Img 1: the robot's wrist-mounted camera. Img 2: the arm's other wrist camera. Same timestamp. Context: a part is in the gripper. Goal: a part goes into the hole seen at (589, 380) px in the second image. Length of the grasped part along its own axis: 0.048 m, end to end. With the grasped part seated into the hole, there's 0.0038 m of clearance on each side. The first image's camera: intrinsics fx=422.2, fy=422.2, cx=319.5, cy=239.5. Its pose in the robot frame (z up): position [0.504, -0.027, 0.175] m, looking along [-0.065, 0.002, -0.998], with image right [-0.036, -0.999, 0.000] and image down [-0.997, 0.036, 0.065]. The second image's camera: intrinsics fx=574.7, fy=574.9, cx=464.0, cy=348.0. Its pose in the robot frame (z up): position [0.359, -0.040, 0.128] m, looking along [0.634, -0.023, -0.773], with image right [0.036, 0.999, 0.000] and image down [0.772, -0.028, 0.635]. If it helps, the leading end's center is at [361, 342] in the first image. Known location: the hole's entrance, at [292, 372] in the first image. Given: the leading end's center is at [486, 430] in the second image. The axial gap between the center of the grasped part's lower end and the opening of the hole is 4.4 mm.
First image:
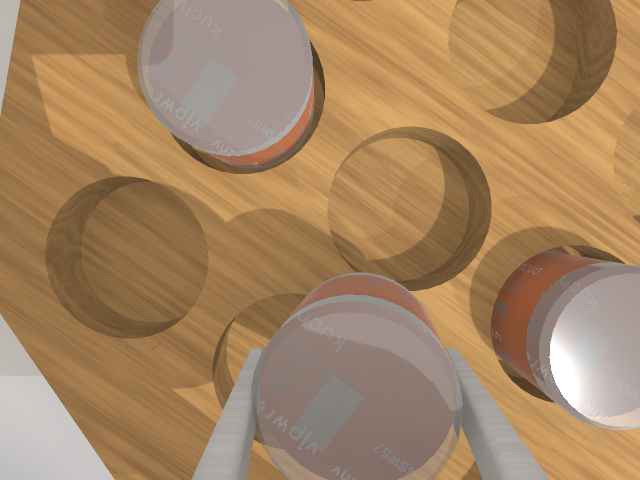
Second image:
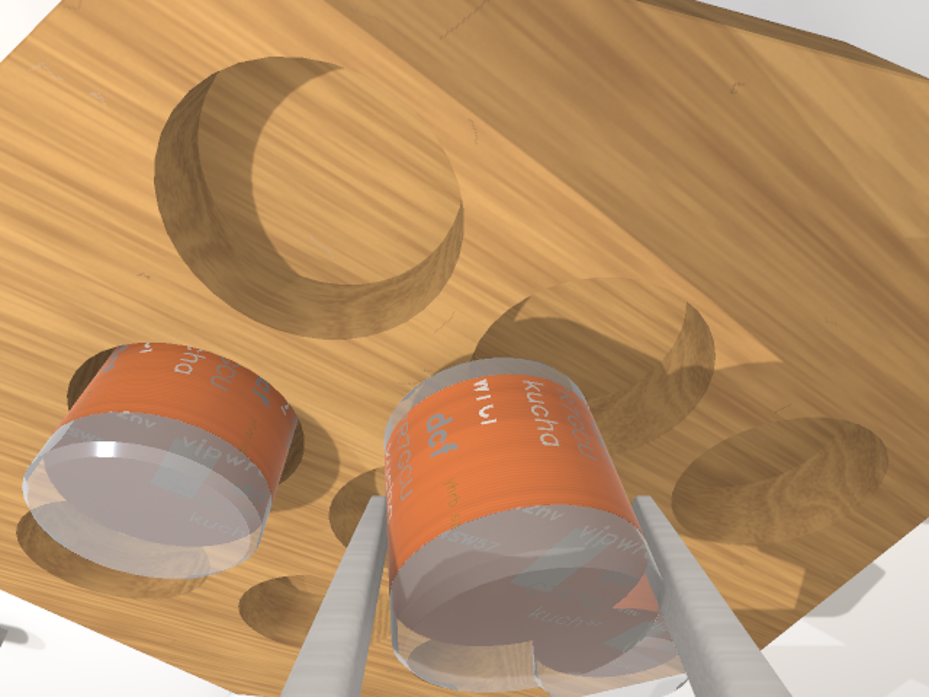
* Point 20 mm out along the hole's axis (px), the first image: [288, 397]
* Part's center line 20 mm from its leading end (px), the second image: [502, 500]
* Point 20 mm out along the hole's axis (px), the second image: [605, 447]
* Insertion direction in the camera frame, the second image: [0.00, -0.63, 0.77]
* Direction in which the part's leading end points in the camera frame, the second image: [-0.13, -0.63, 0.77]
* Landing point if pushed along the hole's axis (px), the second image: [486, 417]
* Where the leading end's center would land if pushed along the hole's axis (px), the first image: [359, 338]
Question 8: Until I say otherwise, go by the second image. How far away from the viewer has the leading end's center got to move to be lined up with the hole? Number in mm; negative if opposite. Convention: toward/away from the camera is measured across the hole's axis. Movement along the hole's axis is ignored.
-7.7
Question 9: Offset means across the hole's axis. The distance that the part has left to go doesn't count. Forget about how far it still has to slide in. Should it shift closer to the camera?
Yes
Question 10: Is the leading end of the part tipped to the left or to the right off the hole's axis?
Left
